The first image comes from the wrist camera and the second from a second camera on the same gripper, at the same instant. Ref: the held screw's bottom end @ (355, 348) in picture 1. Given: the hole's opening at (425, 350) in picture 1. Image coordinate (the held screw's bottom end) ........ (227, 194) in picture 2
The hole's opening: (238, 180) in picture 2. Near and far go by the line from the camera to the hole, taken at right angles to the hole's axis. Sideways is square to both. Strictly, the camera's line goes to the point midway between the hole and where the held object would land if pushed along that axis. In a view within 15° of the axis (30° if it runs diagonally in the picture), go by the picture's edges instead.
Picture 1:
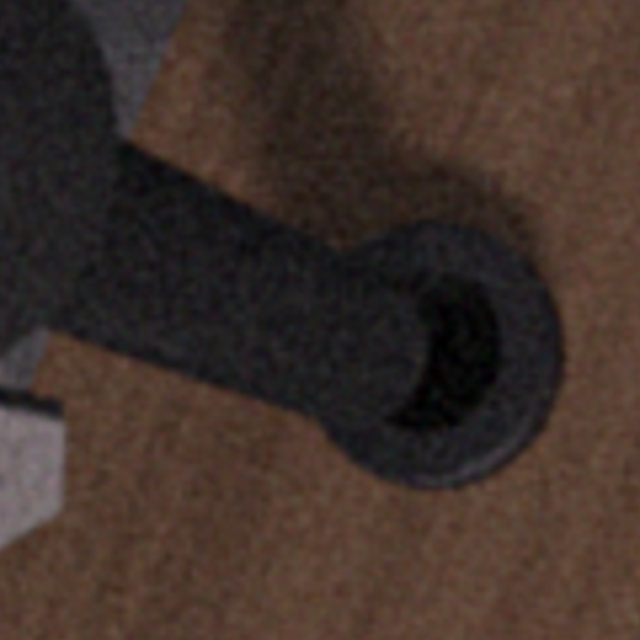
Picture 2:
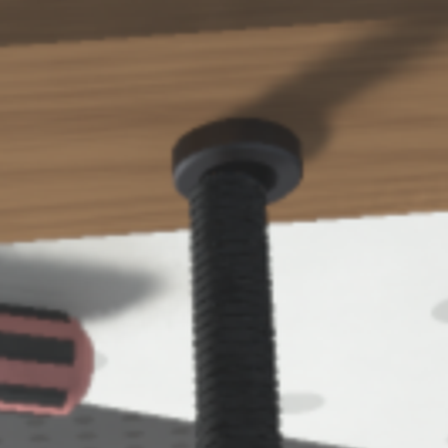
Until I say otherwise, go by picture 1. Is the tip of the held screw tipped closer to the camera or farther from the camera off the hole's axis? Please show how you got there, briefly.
Tip at (355, 348)
30 mm back along its center line: (76, 230)
If it were straight, that would be at (167, 247)
The difference has a component of 91.0 px farther from the camera
At about 23.38 px/mm, that's 91.0 / 23.38 = 3.9 mm
Its tail end leans asin(3.9 / 30) = 7° that way, so its tip points closer to the camera
Final answer: closer
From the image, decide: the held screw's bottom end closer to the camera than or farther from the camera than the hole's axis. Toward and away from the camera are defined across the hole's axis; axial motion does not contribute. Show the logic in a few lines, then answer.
Picture 1: tip at (355, 348), hole at (425, 350)
Picture 2: tip at (227, 194), hole at (238, 180)
Let g be the gap along the axis, d the offset away from picture 1's camera, and s the offset downward in picture 1
s ≈ 1.6 mm
In picture 1 it looks 3.1 mm out along the axis: 0.26 g + 0.97 d - 0.02 s = 3.1
In picture 2 it looks 1.2 mm out along the axis: 0.87 g - 0.49 d - 0.07 s = 1.2
Solving: g = 2.9 mm, d = 2.5 mm
Final answer: farther
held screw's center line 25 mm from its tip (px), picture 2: (237, 414)
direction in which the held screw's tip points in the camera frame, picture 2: [-0.05, -0.86, 0.50]
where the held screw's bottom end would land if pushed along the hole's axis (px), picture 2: (225, 168)
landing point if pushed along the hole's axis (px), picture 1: (369, 356)
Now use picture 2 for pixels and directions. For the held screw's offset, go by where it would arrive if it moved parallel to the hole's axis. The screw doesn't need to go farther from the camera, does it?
Yes, it does.
